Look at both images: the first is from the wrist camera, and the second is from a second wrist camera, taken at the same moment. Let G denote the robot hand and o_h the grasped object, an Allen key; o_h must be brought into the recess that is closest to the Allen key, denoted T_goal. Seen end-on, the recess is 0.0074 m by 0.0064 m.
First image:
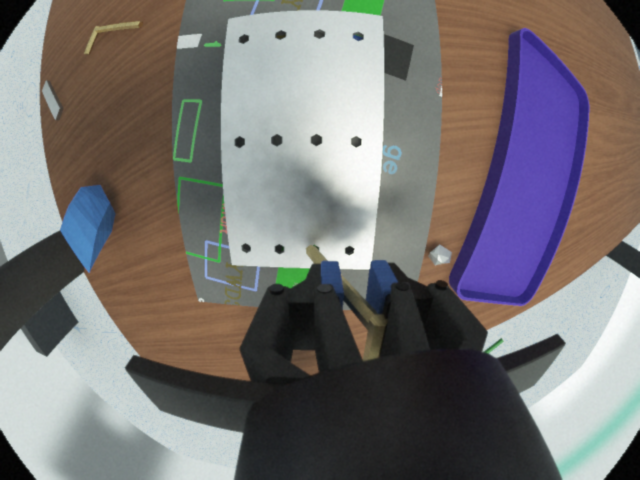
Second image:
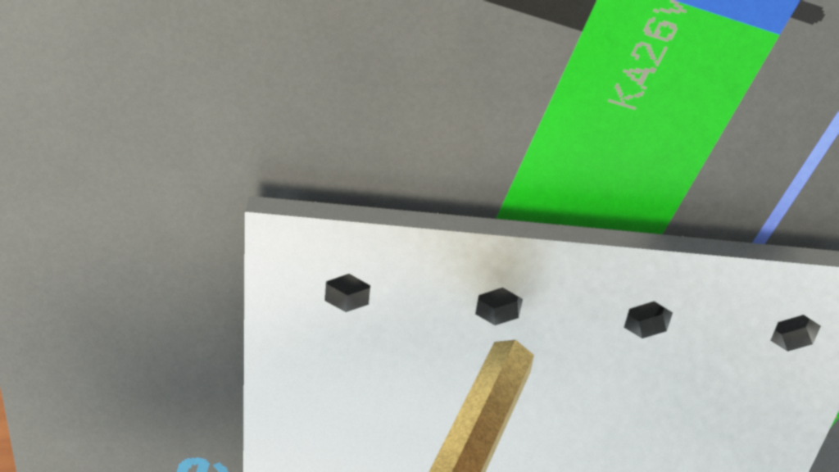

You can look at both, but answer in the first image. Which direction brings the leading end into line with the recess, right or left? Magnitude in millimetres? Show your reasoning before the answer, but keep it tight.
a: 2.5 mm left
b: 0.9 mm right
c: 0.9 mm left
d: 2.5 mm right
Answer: Leading end at [310, 249], recess at [314, 250]
Gap along the axis ≈ 6.4 mm
Pushed straight in, it lands at [310, 245]
Its miss has a component of 4.0 px left
Scale that way ≈ 1.63 px/mm
Offset = 4.0 / 1.63 = 2.5 mm
Answer: d

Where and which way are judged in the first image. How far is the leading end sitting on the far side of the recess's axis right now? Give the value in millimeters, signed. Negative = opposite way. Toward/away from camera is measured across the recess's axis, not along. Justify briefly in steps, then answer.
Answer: The first image: leading end at [310, 249], recess at [314, 250]
The second image: leading end at [513, 354], recess at [498, 306]
Let g be the gap along the axis, d the offset away from the first image's camera, and s the offset to the right in the first image
s ≈ -2.4 mm
In the first image it looks -0.1 mm out along the axis: 0.42 g + 0.91 d + 0.02 s = -0.1
In the second image it looks 6.9 mm out along the axis: 0.66 g - 0.73 d - 0.18 s = 6.9
Solving: g = 6.4 mm, d = -3.0 mm
Answer: -3.0

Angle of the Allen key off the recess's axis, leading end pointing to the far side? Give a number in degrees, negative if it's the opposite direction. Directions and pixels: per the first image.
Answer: 3

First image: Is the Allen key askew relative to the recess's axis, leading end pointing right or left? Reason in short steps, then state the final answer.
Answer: Leading end at [310, 249]
50 mm back along its center line: [349, 295]
If it were straight, that would be at [305, 302]
The difference has a component of 43.8 px right
At about 2.5 px/mm, that's 43.8 / 2.5 = 17.5 mm
Its rear end leans asin(17.5 / 50) = 20° that way, so its leading end points left
Answer: left

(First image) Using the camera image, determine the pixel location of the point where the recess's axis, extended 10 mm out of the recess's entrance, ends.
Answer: [314, 257]

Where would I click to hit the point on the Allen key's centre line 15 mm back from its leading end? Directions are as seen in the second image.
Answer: [478, 428]

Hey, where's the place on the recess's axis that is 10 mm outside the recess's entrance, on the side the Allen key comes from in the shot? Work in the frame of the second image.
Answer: [501, 355]

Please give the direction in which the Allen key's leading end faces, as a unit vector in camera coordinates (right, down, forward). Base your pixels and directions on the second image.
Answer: [0.37, -0.56, 0.74]

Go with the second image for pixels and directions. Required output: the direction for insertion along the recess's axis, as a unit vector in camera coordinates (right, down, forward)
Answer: [0.02, -0.61, 0.79]

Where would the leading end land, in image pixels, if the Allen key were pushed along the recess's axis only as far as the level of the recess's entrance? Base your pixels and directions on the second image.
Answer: [511, 324]

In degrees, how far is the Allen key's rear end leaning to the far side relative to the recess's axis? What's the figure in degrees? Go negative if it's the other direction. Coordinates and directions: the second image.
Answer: -2

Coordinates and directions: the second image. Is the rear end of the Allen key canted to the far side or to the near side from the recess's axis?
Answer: near side
